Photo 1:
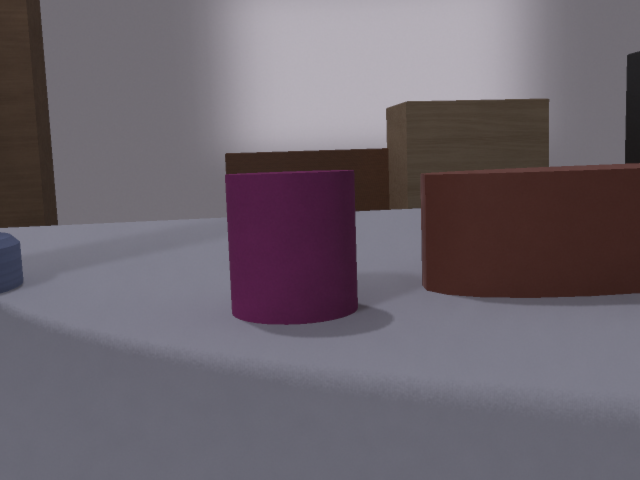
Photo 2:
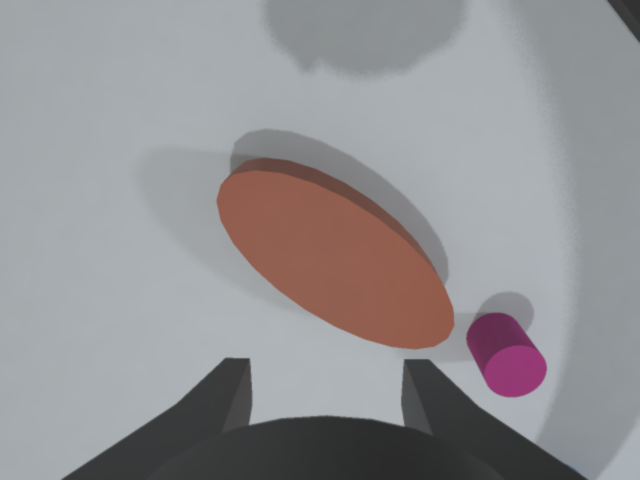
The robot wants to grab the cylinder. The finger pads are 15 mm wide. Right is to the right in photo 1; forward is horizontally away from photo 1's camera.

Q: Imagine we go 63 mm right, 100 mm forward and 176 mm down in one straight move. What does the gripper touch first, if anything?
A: Nothing
